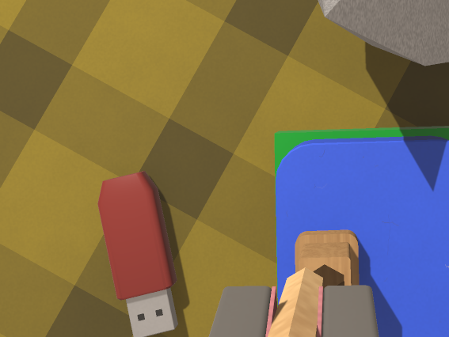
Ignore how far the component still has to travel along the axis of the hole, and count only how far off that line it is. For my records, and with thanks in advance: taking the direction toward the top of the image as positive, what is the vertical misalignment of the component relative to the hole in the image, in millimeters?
+2 mm
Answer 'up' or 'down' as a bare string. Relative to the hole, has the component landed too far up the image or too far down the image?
up
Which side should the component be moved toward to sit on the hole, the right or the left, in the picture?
right
